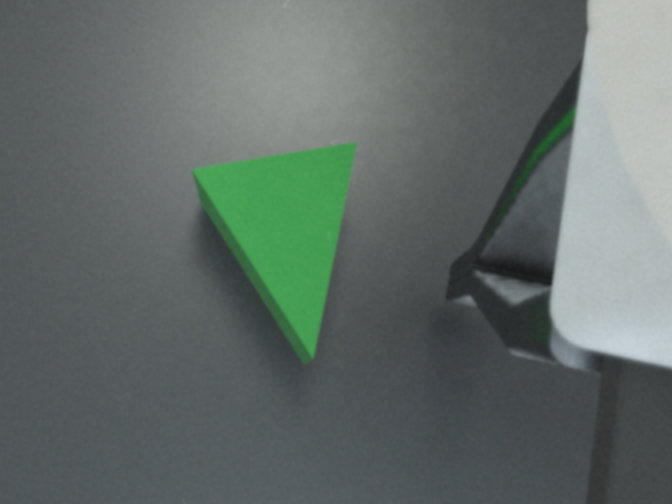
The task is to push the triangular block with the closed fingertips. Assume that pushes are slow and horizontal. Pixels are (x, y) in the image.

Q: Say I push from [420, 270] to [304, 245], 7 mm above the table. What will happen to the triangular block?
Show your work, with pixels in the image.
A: In the image, it goes mostly left.
The center of mass is at [284, 234]. Projected to the push's height, it's at [283, 241].
The push's line passes through the center of mass.
Pushing left, through the center of mass, slides it with almost no turn.
Answer: It slides along with almost no turn.
